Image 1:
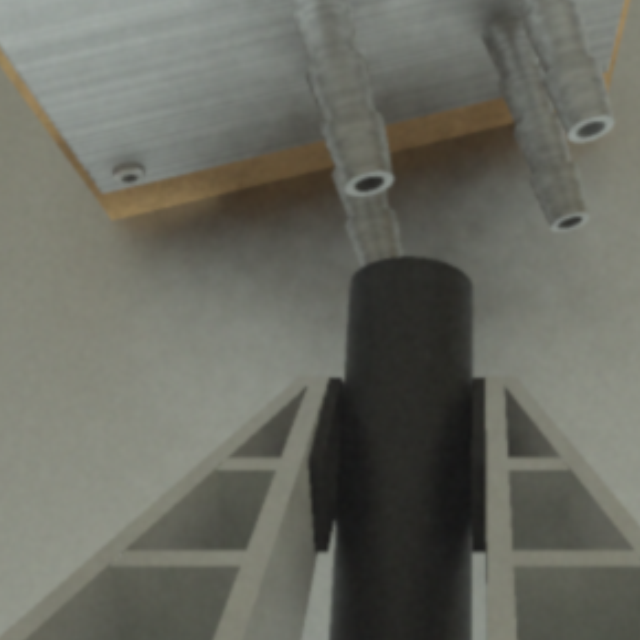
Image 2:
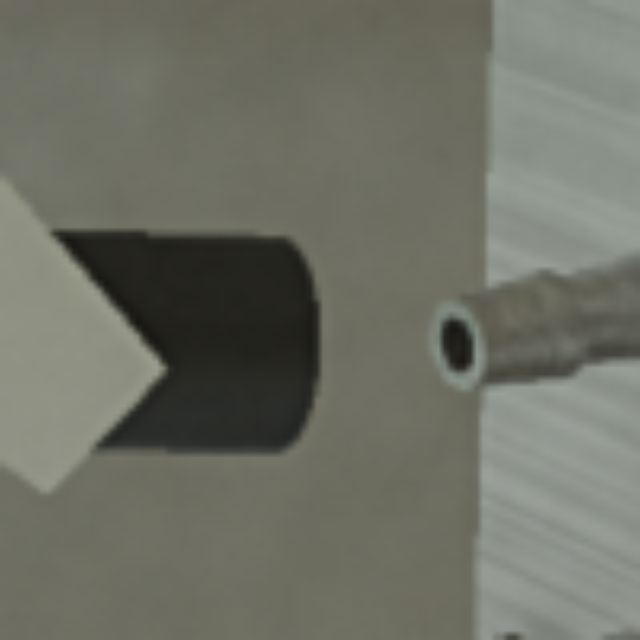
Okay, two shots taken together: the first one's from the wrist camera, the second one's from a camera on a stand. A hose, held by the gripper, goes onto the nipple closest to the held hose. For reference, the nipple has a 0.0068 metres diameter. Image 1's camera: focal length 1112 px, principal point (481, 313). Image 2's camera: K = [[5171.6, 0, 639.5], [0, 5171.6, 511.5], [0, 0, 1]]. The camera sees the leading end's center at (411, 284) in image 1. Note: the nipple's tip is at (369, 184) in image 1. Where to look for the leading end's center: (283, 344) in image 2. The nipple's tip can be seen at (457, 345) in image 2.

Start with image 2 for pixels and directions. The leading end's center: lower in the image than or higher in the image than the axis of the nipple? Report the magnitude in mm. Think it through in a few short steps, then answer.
Leading end at (283, 344), nipple at (457, 345)
Gap along the axis ≈ 13.4 mm
Pushed straight on, it lands at (471, 305)
Its miss has a component of 35.8 px toward the top of the picture
Scale that way ≈ 17.09 px/mm
Offset = 35.8 / 17.09 = 2.1 mm
=> 2.1 mm higher

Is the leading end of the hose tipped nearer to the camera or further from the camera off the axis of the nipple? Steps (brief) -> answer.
If it were straight, the hose would be seen about 57° from end-on
It's seen about 69° from end-on
Its tail end leans 69 - 57 = 12° further from the camera, so its leading end points nearer to the camera
=> nearer

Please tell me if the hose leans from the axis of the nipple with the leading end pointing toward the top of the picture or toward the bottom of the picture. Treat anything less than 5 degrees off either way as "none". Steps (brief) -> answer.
Leading end at (283, 344)
10 mm back along its center line: (116, 341)
If it were straight, that would be at (136, 375)
The difference has a component of 38.0 px toward the top of the picture
At about 17.92 px/mm, that's 38.0 / 17.92 = 2.1 mm
Its tail end leans asin(2.1 / 10) = 12° that way, so its leading end points toward the bottom of the picture
=> down

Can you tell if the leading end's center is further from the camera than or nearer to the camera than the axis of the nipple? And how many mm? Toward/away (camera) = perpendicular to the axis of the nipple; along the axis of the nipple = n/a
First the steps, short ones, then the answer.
Image 2: leading end at (283, 344), nipple at (457, 345)
Image 1: leading end at (411, 284), nipple at (369, 184)
Let g be the gap along the axis, d the offset away from image 2's camera, and s the offset downward in image 2
s ≈ -2.1 mm
In image 2 it looks 9.6 mm out along the axis: 0.82 g + 0.58 d = 9.6
In image 1 it looks 1.4 mm across the axis (right is positive): -0.94 d + 0.35 s = 1.4
Solving: g = 13.3 mm, d = -2.3 mm
=> 2.3 mm nearer
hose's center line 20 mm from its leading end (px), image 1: (405, 476)
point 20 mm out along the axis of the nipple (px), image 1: (417, 357)
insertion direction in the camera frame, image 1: [-0.27, -0.91, 0.32]
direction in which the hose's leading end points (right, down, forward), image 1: [0.00, -0.90, 0.44]
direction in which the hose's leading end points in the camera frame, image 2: [0.91, 0.00, 0.41]
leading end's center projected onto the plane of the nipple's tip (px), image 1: (379, 169)
